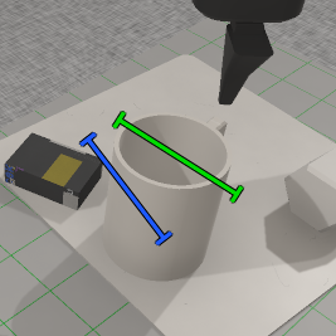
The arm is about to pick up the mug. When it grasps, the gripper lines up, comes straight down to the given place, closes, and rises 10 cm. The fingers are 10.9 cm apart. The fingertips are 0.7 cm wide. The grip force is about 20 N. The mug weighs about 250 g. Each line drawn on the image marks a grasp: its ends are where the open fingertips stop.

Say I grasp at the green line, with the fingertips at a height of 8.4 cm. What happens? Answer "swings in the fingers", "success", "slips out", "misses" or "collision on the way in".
success
